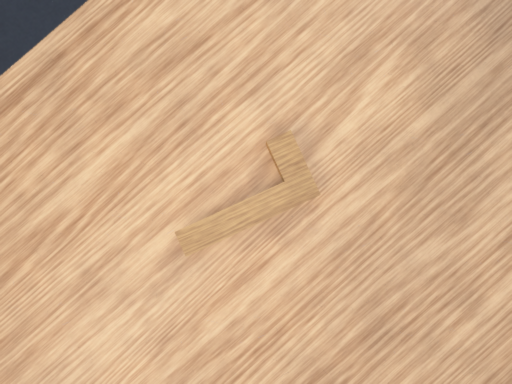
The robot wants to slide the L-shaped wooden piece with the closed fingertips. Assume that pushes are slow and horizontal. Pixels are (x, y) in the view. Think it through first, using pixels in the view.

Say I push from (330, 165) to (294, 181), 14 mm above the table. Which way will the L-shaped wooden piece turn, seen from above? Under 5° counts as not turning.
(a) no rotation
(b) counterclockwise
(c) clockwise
Center of mass: (256, 200)
Looking along the push, its line passes 1 mm right of the center of mass.
That leaves almost no lever to turn it.
Answer: a
